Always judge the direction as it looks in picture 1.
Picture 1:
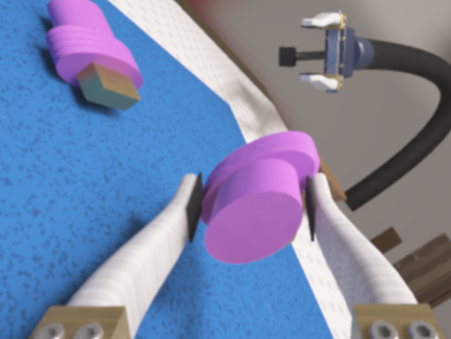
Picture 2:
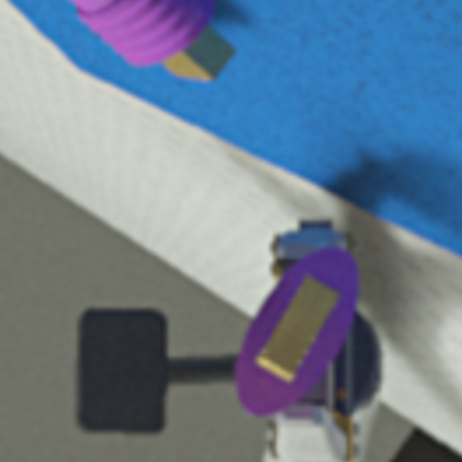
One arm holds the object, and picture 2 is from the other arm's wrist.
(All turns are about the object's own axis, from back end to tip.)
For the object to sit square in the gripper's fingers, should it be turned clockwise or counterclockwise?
Clockwise
